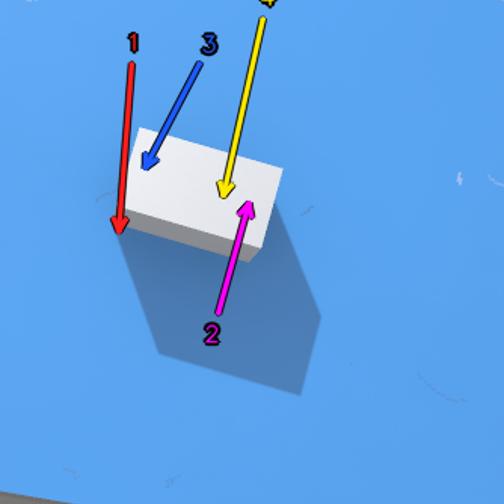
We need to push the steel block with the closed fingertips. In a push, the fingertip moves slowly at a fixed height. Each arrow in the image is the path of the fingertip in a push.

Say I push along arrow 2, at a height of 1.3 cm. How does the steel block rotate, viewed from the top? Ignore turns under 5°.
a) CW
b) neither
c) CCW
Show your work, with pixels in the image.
The push goes from [218, 313] to [248, 203].
In the image, it goes mostly up.
The center of mass is at [195, 196]. Projected to the push's height, it's at [197, 192].
The push's line passes right of the center of mass.
Pushing up, right of the center of mass, turns it counterclockwise.
Answer: c
